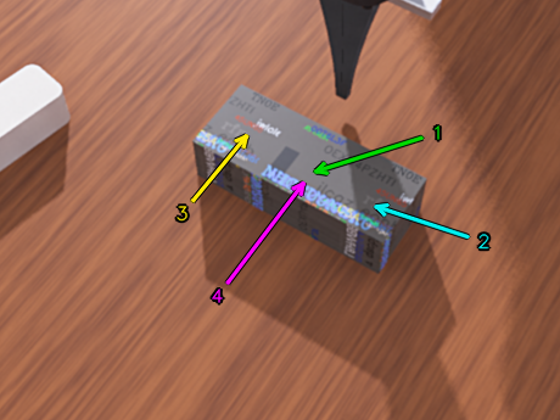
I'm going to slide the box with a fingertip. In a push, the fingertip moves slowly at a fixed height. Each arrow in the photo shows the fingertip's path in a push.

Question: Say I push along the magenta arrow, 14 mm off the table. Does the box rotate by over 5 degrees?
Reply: No.
